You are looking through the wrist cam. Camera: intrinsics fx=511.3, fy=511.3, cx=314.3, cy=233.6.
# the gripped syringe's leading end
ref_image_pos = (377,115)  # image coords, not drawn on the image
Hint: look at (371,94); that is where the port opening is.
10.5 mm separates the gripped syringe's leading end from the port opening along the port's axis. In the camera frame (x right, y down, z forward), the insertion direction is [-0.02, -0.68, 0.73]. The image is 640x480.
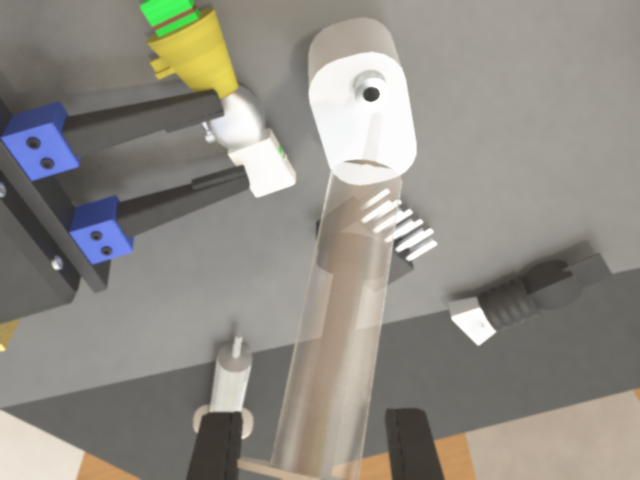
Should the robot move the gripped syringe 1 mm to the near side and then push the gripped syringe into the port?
No. Tilt the gripped syringe's tail end 18° right and 21° to the near side, pivoting on its leading end. Then make that move, and guide it straight in.
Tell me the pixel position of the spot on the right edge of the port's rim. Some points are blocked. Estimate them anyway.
(380,92)
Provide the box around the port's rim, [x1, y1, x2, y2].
[362, 86, 380, 102]
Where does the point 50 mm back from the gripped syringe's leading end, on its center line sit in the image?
(348,279)
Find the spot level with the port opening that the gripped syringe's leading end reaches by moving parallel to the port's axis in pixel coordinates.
(373,98)
